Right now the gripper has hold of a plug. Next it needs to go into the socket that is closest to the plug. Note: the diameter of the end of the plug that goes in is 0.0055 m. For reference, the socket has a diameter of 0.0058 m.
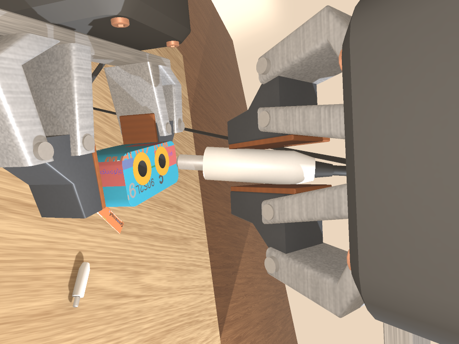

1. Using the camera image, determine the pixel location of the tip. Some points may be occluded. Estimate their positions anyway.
(178, 161)

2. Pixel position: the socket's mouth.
(162, 161)

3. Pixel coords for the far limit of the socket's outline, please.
(165, 160)

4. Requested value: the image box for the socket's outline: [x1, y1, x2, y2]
[158, 153, 165, 168]

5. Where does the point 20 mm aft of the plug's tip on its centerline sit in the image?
(231, 164)

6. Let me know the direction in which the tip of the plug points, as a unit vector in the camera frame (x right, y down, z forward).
[-0.98, -0.06, 0.17]

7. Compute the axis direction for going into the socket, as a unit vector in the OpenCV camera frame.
[-0.96, 0.04, 0.28]

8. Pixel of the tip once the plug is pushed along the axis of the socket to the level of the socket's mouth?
(156, 162)

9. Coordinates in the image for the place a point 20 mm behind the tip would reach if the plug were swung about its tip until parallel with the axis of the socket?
(230, 158)

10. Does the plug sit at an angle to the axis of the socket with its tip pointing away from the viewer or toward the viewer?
Toward

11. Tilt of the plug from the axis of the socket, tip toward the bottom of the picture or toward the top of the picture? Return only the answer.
Up

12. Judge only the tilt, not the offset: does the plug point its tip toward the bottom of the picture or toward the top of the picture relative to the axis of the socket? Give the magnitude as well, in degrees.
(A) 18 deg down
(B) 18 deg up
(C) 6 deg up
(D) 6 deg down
C

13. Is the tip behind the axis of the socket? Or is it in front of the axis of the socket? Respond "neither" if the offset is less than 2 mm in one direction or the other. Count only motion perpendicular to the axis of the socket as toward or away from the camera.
In front

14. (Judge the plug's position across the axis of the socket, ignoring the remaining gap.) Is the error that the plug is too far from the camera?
No
